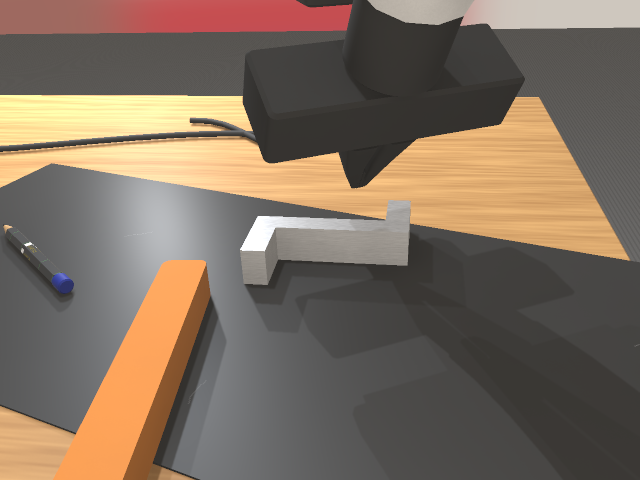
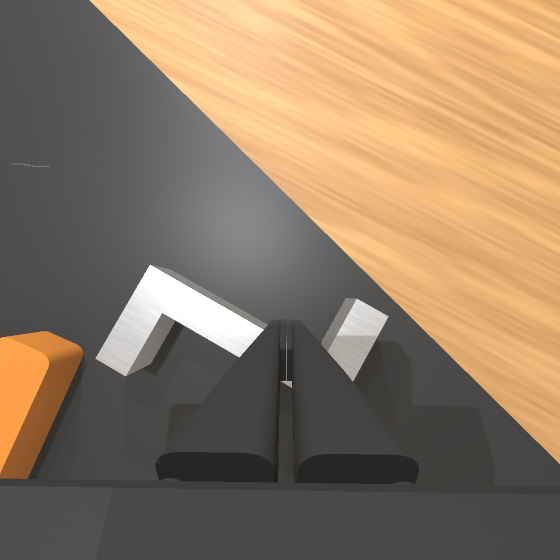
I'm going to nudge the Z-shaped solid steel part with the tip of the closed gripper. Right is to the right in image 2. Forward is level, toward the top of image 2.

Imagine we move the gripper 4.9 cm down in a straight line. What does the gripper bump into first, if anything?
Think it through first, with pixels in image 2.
Path of the gripper's tip: (286, 334) to (286, 322)
Height above the table: 5.2 cm to 0.3 cm
After 2.4 cm, a finger hits the Z-shaped solid steel part at (281, 339).
Answer: The Z-shaped solid steel part
